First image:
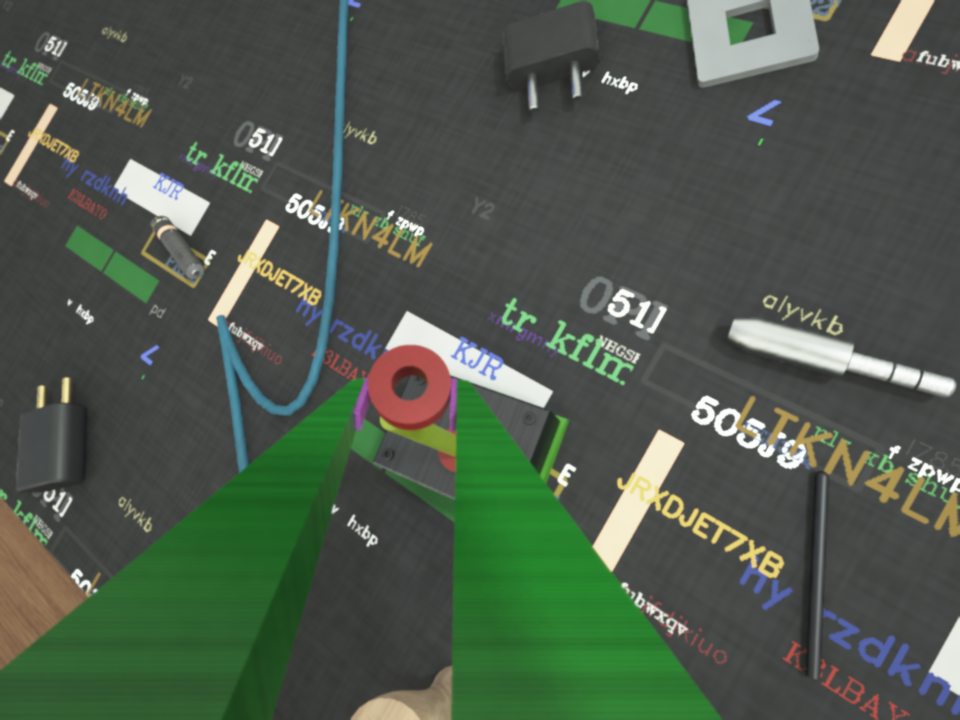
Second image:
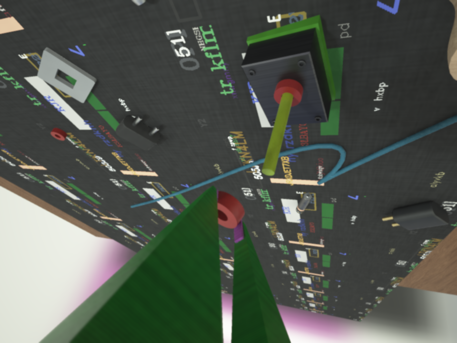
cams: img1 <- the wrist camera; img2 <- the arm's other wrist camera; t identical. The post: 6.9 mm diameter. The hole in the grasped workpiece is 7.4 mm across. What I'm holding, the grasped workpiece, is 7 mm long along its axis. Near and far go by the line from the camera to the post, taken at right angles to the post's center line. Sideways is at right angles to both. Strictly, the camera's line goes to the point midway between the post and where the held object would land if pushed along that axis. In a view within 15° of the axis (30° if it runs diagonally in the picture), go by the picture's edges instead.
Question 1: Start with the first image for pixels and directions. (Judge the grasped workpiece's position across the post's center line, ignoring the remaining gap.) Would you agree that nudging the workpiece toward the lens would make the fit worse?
Yes
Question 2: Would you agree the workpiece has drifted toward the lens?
Yes
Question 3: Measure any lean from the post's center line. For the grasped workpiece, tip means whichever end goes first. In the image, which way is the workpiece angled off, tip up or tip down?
Tip down
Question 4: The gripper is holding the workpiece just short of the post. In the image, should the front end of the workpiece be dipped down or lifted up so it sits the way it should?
up
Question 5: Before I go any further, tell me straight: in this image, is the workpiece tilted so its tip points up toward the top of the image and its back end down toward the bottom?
No
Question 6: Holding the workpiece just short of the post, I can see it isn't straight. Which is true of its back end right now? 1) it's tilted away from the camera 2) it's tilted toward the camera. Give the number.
2
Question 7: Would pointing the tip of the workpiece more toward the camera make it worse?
No
